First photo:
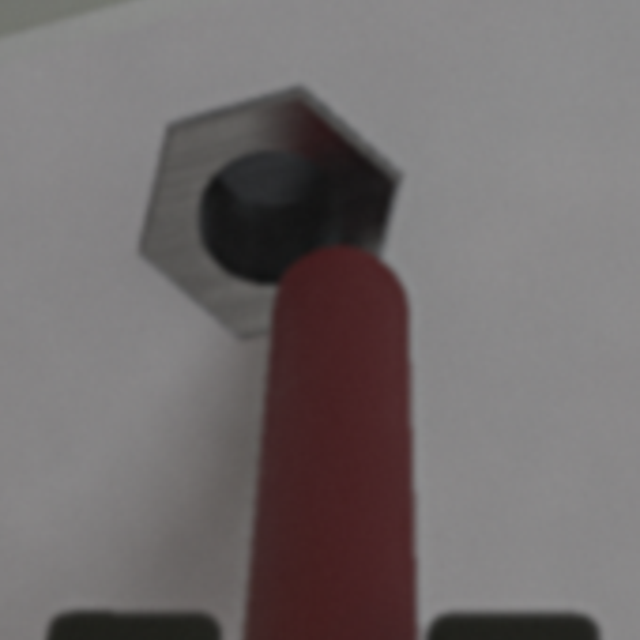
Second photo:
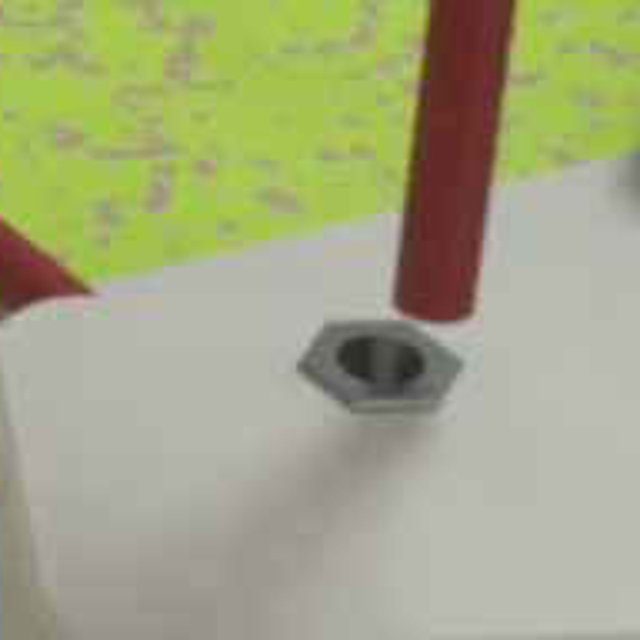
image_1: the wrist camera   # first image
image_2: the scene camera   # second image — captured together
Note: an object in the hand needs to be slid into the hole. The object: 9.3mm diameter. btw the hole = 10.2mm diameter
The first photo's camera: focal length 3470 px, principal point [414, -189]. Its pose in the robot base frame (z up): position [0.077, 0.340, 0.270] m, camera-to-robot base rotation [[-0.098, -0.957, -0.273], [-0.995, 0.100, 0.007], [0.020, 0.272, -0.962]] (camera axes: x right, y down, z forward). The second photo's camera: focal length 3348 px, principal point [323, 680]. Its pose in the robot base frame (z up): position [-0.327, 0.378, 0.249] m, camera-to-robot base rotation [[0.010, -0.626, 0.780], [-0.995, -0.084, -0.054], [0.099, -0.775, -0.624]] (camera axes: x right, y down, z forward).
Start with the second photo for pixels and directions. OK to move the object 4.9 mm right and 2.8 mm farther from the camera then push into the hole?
Not yet. That move goes the wrong way. Swing the object's tail end 5° closer to the camera, pivoting on its tip. Shift the object 4.9 mm left and 2.8 mm farther from the camera. Then slide it straight in.

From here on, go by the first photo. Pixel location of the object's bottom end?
[341, 313]

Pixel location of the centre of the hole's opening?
[270, 218]

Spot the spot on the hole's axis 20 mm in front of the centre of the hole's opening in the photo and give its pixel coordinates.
[264, 339]

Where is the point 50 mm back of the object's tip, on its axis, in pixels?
[331, 623]

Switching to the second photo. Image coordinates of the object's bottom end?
[433, 304]

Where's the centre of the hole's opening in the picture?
[380, 359]

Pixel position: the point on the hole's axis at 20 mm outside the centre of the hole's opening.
[401, 204]

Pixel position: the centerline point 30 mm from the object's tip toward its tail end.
[466, 47]

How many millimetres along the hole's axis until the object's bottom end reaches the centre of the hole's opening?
9.8 mm

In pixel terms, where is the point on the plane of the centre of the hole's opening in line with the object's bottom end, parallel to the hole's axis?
[422, 379]

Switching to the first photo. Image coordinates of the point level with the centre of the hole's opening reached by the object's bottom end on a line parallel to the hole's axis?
[341, 255]
